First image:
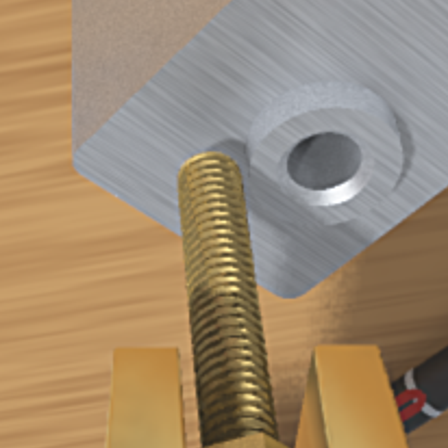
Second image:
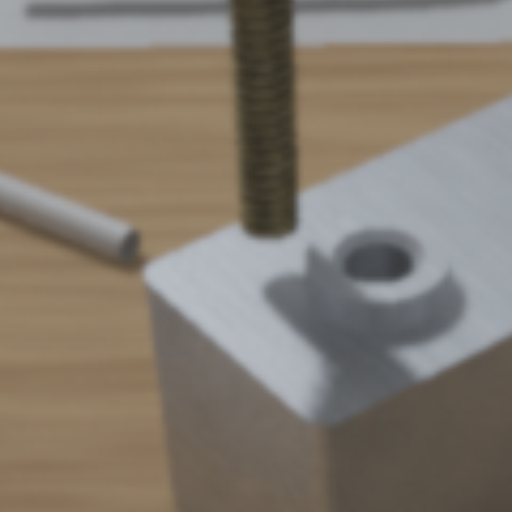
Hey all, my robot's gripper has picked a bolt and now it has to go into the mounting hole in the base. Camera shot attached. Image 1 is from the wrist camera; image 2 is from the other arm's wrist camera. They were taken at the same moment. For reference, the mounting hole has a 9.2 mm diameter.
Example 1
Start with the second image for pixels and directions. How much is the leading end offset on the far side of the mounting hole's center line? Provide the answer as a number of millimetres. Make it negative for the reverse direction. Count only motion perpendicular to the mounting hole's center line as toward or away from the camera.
4.3

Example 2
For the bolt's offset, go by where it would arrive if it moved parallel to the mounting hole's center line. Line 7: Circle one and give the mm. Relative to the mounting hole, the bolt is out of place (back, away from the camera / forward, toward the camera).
Back, away from the camera, 4.3 mm

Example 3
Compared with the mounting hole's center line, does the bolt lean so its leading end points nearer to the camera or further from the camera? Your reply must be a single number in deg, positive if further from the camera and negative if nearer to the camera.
-4.4

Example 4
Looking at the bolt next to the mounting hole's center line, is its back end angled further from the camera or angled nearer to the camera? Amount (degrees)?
4.4 degrees further

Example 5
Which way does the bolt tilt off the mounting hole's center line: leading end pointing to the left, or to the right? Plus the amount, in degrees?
1.3 degrees left
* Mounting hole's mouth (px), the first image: (325, 169)
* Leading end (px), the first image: (208, 176)
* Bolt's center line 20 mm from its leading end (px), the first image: (221, 284)
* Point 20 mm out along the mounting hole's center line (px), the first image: (345, 285)
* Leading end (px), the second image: (269, 226)
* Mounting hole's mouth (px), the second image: (378, 255)
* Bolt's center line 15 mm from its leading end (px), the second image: (265, 114)
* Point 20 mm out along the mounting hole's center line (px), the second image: (376, 111)
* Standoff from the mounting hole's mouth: 1.8 mm
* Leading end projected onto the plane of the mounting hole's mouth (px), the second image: (270, 239)
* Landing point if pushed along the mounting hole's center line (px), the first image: (207, 166)

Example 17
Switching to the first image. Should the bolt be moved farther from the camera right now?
Yes

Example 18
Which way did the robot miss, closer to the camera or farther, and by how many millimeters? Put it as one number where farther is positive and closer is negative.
-3.4 mm
